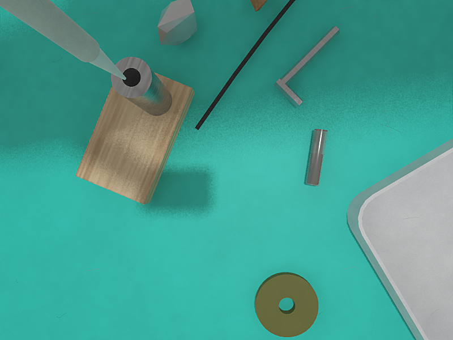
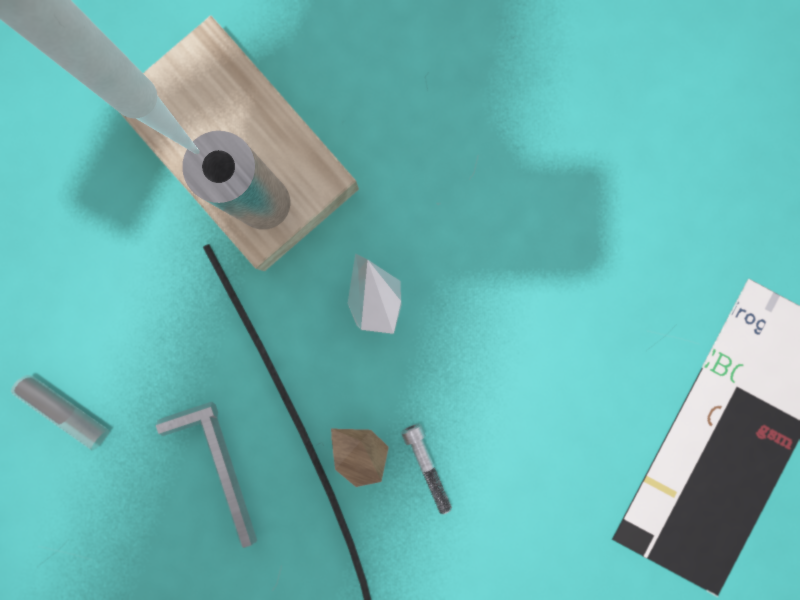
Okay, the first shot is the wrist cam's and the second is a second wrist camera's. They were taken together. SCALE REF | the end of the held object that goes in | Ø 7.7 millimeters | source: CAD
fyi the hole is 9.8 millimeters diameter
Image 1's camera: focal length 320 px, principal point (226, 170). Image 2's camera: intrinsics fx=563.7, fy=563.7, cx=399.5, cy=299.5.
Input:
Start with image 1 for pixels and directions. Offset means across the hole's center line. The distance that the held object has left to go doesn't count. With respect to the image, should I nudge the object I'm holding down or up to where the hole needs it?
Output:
up
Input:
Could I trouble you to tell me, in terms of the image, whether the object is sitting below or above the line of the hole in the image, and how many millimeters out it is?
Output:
Below, 3 mm
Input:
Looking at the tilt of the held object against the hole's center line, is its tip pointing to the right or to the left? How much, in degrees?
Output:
Right, 2 deg
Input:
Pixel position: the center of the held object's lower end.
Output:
(124, 78)
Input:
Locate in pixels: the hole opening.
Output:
(131, 77)
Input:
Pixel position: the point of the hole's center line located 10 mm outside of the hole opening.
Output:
(125, 71)
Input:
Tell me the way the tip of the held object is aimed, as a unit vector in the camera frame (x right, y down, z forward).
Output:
[0.05, -0.01, 1.00]
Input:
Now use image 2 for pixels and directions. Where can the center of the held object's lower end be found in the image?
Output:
(196, 151)
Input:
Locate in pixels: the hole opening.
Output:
(218, 166)
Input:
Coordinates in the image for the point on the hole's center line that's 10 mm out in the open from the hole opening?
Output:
(207, 157)
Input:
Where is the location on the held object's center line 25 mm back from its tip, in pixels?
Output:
(160, 118)
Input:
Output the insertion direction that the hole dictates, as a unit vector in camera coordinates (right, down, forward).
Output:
[-0.01, 0.02, 1.00]
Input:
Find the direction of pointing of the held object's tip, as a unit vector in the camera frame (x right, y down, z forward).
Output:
[-0.02, 0.04, 1.00]
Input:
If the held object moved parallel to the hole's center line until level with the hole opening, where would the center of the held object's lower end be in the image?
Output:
(208, 161)
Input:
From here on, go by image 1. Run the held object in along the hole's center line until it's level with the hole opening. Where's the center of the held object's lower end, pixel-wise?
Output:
(131, 83)
